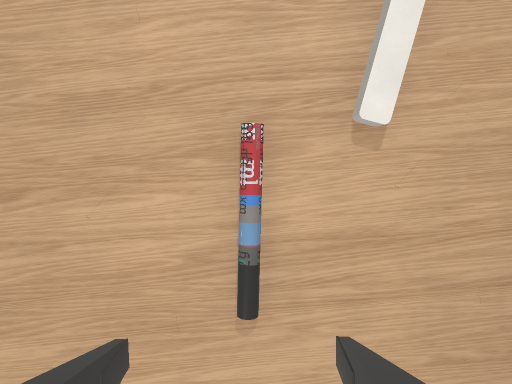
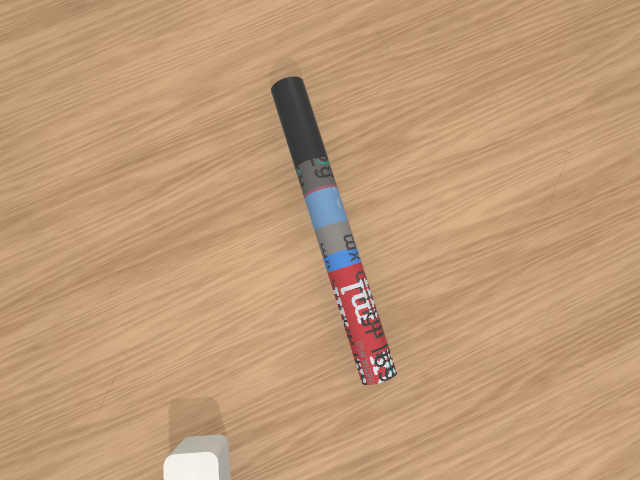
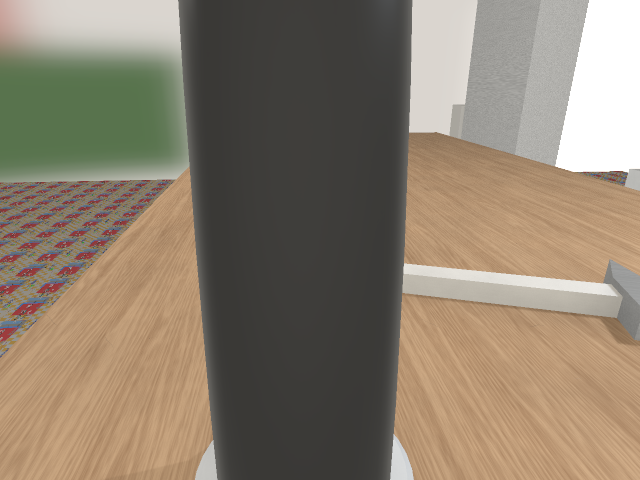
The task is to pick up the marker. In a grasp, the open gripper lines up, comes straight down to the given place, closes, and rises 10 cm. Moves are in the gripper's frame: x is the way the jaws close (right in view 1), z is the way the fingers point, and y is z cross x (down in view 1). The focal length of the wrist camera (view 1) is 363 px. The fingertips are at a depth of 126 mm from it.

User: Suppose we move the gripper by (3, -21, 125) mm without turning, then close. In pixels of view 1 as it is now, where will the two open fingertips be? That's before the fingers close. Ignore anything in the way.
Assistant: (195, 226) and (300, 224)

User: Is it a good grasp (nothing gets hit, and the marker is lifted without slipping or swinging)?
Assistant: No.

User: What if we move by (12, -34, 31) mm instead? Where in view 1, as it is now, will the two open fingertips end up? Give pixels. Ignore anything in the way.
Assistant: (179, 237) and (349, 235)
